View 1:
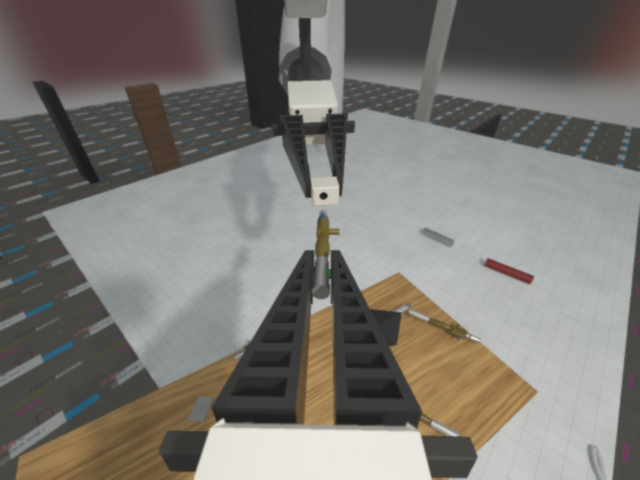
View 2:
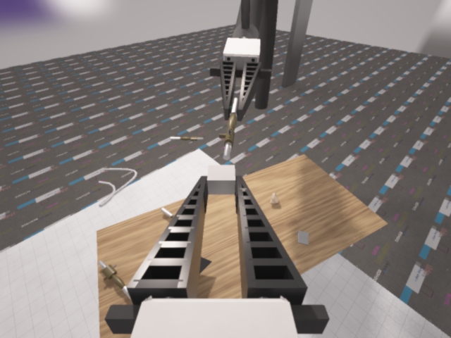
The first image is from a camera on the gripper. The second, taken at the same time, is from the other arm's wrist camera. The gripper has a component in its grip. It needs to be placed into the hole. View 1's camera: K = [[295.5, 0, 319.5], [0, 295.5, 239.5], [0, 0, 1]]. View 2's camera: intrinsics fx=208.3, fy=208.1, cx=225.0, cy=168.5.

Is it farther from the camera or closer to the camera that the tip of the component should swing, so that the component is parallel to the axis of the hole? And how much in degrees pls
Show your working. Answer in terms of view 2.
Tip at [226, 157]
50 mm back along its center line: [231, 124]
If it were straight, that would be at [226, 128]
The difference has a component of 5.2 px closer to the camera
At about 0.78 px/mm, that's 5.2 / 0.78 = 6.7 mm
Its back end leans asin(6.7 / 50) = 8° that way, so its tip points farther from the camera
Final answer: 8 degrees closer
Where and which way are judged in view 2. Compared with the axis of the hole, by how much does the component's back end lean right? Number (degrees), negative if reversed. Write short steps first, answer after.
Tip at [226, 157]
50 mm back along its center line: [231, 124]
If it were straight, that would be at [226, 128]
The difference has a component of 5.5 px right
At about 0.9 px/mm, that's 5.5 / 0.9 = 6.1 mm
Its back end leans asin(6.1 / 50) = 7° that way, so its tip points left
Final answer: 7
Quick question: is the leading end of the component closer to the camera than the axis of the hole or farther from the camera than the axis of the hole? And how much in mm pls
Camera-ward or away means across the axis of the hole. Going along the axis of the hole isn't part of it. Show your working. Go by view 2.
View 2: tip at [226, 157], hole at [223, 170]
View 1: tip at [323, 213], hole at [323, 196]
Let g be the gap along the axis, d the offset away from view 2's camera, and s the offset to the right in view 2
s ≈ 2.3 mm
In view 2 it looks 12.3 mm out along the axis: 0.69 g - 0.72 d + 0.01 s = 12.3
In view 1 it looks 12.9 mm out along the axis: 0.5 g + 0.85 d - 0.16 s = 12.9
Solving: g = 21.1 mm, d = 3.2 mm
Final answer: 3.2 mm farther
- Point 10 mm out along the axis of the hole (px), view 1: [324, 202]
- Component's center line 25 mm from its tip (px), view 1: [323, 228]
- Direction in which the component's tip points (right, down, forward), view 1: [0.02, -0.51, 0.86]
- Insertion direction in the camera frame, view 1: [-0.10, -0.61, 0.78]
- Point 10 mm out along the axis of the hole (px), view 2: [224, 162]
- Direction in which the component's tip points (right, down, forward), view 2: [-0.12, 0.77, -0.62]
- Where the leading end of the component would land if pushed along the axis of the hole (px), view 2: [226, 173]
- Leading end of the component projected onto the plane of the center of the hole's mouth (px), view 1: [320, 199]
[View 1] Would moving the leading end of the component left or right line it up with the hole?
Right
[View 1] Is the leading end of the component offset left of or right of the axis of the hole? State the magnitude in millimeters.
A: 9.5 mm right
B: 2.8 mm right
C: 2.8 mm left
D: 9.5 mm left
C
